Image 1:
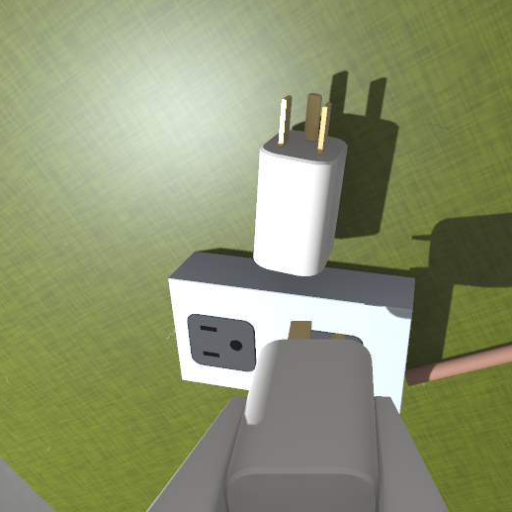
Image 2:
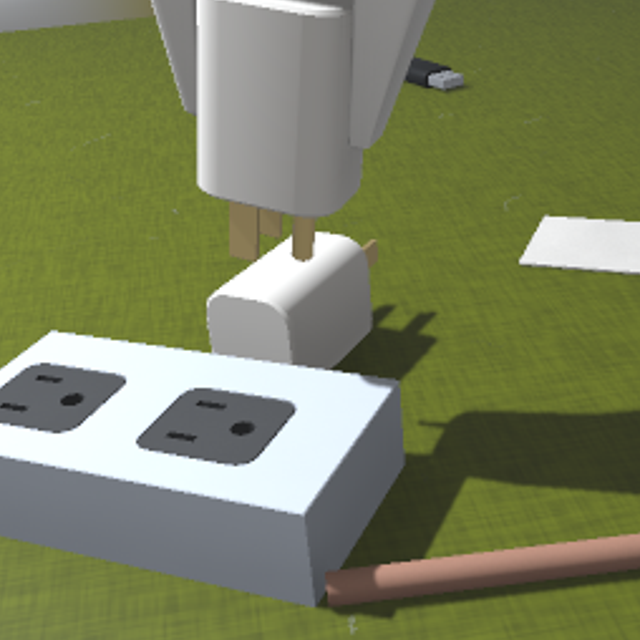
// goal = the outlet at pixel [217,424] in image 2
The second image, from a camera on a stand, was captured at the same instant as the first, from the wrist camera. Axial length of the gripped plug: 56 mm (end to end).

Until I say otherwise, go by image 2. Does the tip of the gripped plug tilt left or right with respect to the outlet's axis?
left

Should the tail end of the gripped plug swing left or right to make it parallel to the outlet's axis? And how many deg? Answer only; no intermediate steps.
8° left

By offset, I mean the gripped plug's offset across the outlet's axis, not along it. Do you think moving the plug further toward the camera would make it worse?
No

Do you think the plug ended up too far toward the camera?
No

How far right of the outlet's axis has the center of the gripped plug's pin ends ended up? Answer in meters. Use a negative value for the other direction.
0.0177

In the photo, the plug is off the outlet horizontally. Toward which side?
The right side

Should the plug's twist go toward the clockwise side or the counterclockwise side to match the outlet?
clockwise

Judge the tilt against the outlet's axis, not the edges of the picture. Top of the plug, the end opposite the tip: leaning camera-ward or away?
Camera-ward

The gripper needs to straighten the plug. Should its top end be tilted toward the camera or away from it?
away

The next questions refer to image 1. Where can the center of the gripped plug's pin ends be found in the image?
(319, 338)

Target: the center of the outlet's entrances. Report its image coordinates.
(326, 358)

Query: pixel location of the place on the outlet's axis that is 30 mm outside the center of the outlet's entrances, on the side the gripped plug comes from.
(308, 417)

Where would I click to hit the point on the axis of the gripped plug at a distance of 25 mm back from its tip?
(313, 398)

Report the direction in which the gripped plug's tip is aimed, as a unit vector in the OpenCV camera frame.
[0.00, -0.43, 0.90]

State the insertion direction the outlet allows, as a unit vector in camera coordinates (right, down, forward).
[0.16, -0.42, 0.89]

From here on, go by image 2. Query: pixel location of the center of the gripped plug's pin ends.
(277, 251)

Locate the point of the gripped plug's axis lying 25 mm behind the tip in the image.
(281, 143)

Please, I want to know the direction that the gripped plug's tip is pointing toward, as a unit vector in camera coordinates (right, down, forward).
[-0.08, 0.83, 0.55]

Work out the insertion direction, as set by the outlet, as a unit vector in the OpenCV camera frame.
[0.07, 0.87, 0.50]

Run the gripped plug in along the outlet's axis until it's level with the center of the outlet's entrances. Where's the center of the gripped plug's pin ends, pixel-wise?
(290, 357)

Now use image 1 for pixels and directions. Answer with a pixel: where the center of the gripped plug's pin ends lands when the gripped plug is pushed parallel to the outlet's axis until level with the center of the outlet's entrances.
(335, 293)

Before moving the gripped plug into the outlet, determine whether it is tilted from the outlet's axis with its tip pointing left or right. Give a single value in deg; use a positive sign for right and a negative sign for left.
-9

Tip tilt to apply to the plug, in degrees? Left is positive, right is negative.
-9°
